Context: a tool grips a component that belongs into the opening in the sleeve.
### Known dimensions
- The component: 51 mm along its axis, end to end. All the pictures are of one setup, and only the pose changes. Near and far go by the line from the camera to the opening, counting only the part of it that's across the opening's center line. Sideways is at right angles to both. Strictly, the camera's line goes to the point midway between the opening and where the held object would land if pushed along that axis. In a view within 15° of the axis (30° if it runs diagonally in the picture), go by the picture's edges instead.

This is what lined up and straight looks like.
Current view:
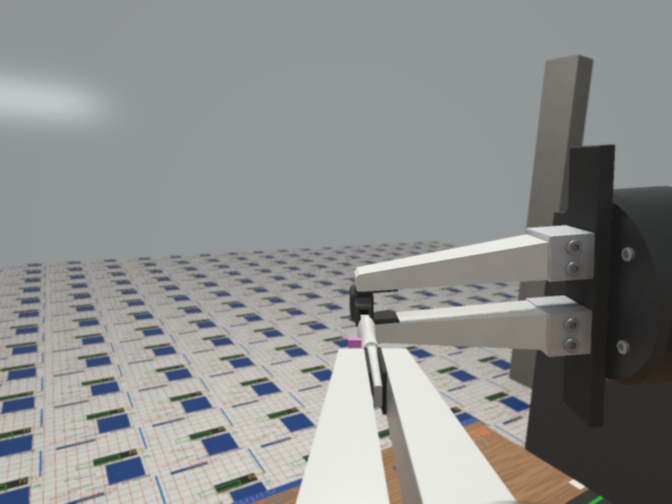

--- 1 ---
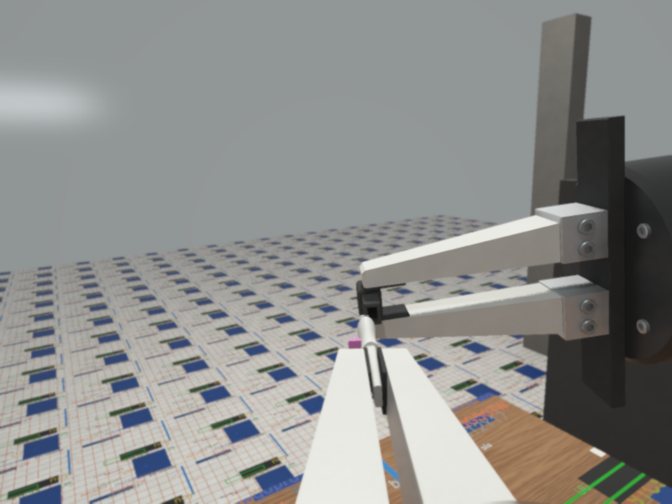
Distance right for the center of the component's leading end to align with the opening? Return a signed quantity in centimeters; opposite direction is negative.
0.31

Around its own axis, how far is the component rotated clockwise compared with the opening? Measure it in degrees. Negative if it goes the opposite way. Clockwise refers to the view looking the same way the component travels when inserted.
1.2

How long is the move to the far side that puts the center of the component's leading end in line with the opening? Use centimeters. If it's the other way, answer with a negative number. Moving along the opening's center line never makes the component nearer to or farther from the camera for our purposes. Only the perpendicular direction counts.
-0.19

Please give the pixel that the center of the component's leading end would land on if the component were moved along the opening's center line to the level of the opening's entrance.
(364, 321)

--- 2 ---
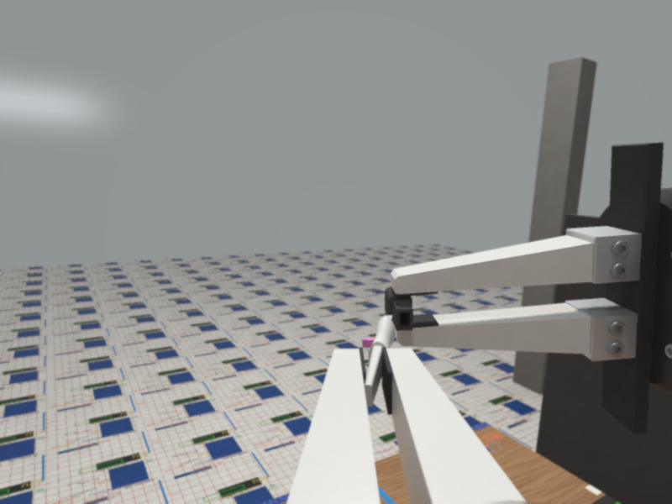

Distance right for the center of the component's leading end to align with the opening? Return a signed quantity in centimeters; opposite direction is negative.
0.54

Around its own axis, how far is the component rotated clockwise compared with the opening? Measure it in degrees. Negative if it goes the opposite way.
-3.0

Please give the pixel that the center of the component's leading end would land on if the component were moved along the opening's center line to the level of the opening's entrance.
(388, 321)

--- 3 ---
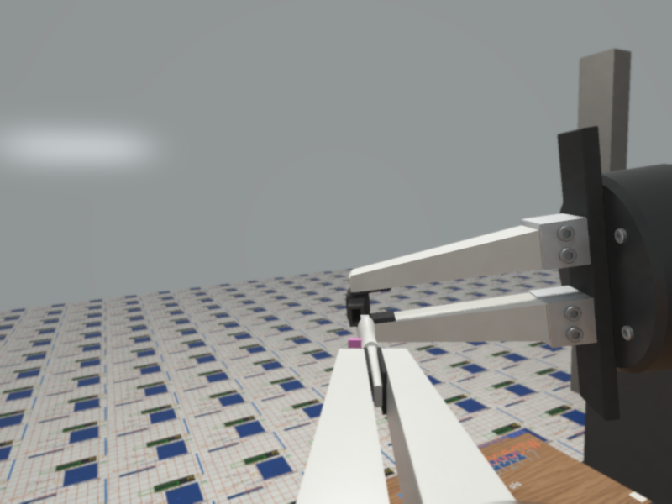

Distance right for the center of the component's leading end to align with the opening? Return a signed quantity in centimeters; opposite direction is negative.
-0.31

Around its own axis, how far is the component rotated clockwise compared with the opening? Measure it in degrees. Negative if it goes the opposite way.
4.9

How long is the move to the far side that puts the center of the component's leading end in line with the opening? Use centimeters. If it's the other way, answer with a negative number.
0.09

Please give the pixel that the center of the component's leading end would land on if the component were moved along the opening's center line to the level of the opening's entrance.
(365, 315)

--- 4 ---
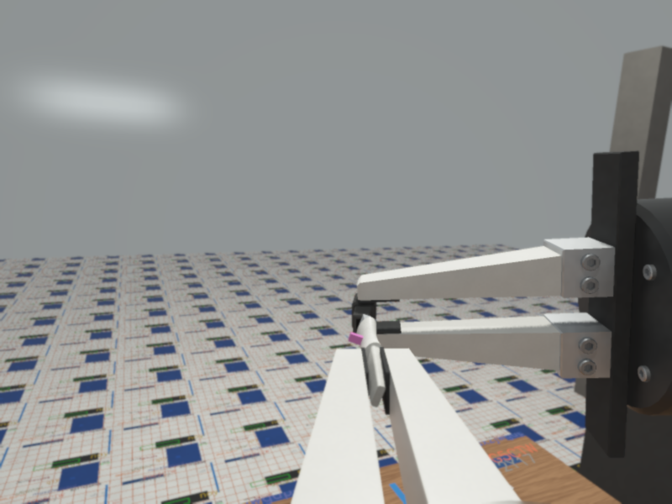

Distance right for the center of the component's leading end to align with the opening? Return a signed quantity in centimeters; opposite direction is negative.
-0.09

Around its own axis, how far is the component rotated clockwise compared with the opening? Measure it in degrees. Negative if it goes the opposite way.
19.8

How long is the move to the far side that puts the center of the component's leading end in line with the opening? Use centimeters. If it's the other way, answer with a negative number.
0.28

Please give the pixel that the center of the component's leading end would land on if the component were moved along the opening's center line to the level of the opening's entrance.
(365, 319)

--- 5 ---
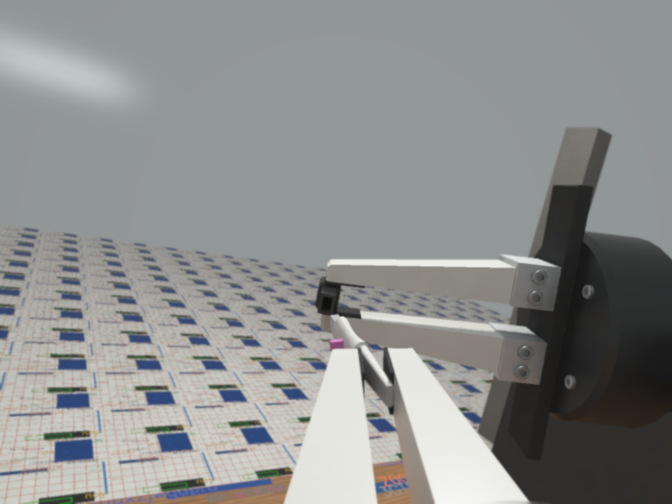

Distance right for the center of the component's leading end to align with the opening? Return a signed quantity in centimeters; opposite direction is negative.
-0.34

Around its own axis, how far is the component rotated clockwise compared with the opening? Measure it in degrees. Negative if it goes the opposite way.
-10.8

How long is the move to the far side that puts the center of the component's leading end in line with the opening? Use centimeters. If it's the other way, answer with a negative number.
-0.27

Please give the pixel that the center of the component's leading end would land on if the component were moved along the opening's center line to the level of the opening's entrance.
(334, 312)
